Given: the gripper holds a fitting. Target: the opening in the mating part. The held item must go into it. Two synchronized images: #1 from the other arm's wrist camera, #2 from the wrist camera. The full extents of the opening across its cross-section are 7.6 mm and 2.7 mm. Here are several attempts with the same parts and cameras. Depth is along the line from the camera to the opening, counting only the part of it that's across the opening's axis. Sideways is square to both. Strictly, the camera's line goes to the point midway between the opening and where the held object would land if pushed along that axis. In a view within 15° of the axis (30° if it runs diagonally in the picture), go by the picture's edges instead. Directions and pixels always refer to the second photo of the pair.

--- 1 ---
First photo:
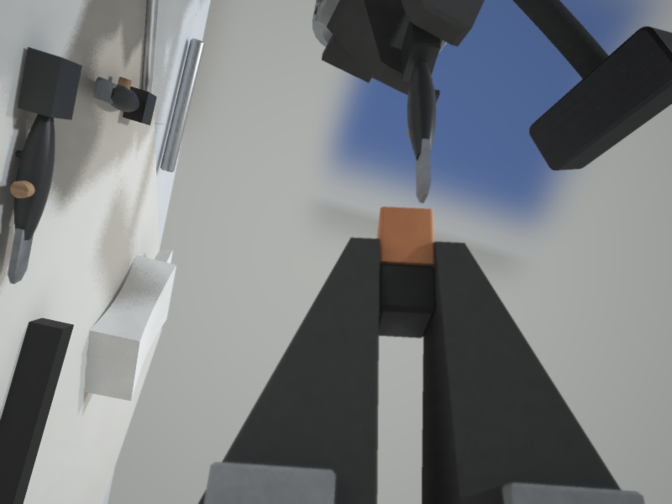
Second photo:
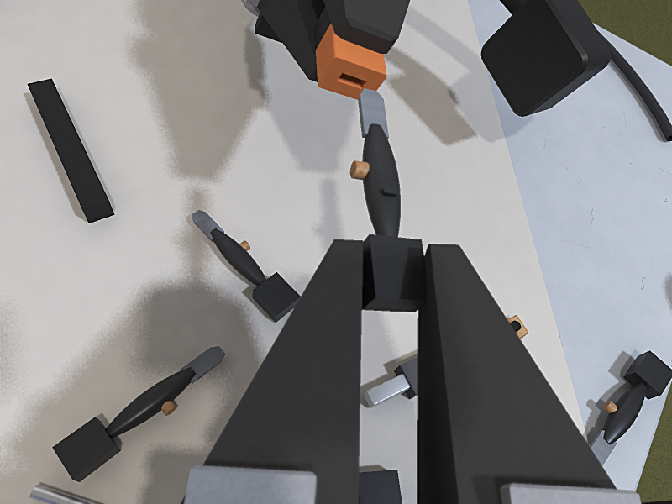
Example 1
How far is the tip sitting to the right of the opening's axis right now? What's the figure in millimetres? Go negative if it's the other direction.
+4.4
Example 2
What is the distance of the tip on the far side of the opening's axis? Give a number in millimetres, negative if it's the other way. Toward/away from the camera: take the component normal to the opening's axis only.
-2.7
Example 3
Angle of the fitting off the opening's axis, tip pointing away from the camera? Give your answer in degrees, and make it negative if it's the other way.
0
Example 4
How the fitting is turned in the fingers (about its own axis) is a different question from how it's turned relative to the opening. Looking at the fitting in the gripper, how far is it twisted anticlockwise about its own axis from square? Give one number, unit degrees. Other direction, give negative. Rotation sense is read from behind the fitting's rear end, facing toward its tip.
-19
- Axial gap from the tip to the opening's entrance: 7.0 mm

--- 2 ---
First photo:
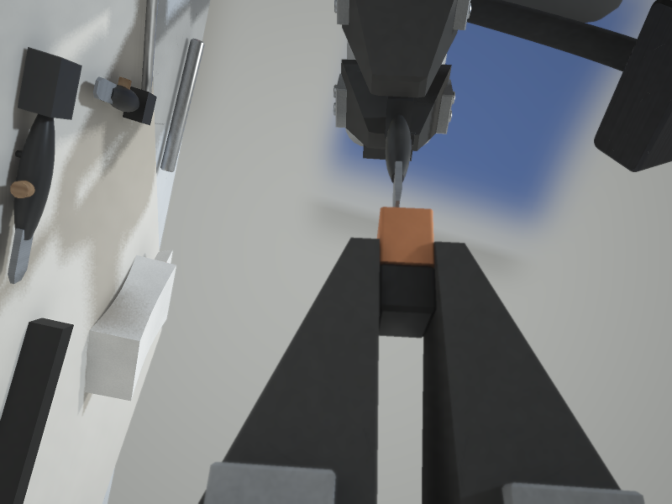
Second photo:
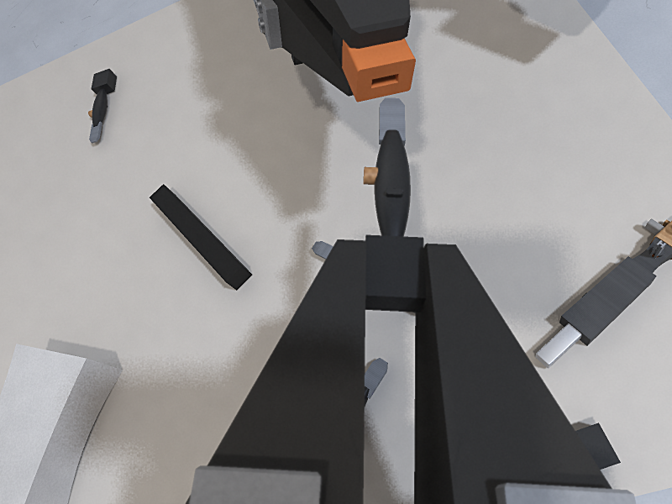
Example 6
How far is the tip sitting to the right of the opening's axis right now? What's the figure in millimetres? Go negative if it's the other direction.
-0.5
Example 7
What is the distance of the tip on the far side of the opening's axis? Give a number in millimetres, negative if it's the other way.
+1.3
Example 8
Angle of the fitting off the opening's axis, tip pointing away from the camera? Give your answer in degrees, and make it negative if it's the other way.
+10
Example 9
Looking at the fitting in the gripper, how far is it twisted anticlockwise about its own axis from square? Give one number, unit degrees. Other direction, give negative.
0
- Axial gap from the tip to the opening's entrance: 5.6 mm

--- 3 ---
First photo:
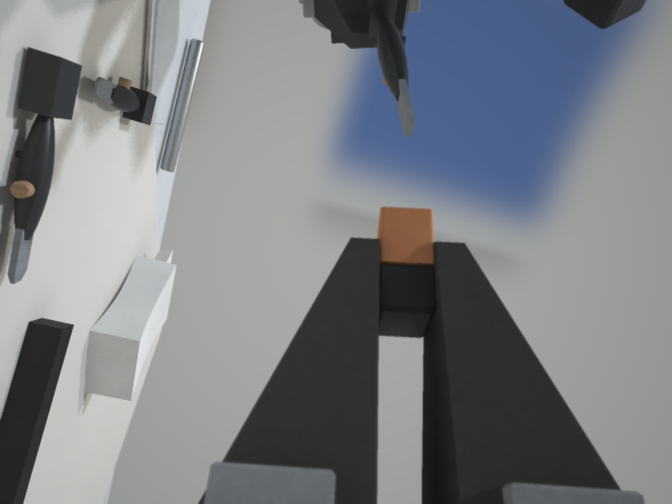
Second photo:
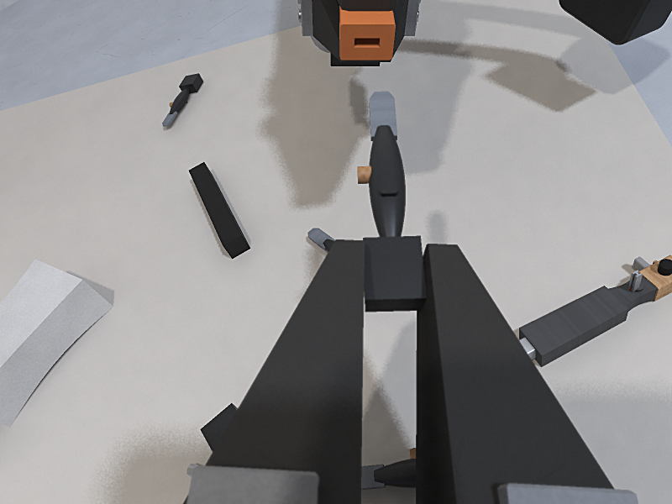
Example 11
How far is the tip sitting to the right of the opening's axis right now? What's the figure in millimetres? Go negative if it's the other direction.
+2.6
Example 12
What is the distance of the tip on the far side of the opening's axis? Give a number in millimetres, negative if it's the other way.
-1.4
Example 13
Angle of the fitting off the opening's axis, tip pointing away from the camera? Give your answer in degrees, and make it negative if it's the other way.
-10
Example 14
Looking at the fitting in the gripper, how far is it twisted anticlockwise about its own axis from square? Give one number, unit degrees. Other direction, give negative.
+3
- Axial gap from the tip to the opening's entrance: 27.6 mm

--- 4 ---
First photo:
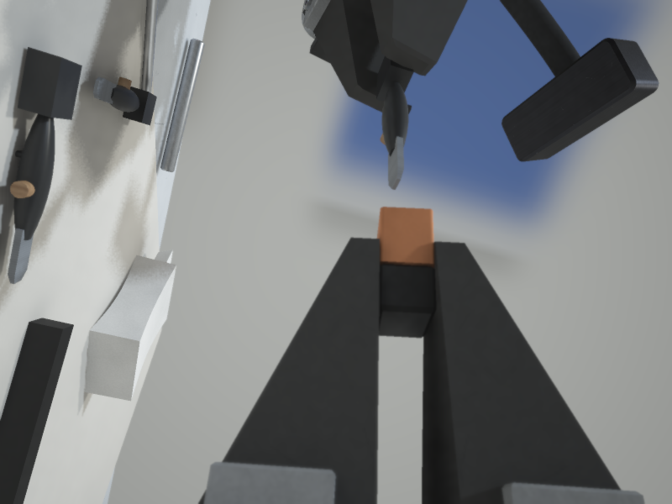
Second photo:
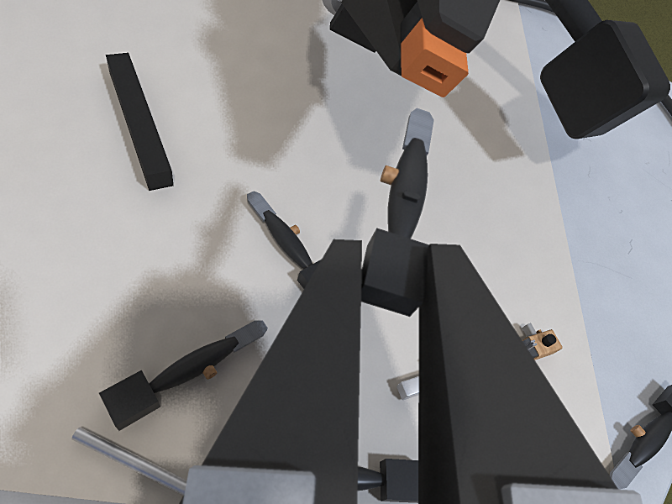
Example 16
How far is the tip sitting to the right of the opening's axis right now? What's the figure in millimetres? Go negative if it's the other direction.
-3.9
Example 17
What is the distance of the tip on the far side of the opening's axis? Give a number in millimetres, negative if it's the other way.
-1.6
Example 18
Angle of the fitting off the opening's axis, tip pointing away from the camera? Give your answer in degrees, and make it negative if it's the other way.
+7
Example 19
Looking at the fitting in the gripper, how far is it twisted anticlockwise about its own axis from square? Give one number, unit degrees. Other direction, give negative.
-13
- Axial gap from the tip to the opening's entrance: 15.4 mm
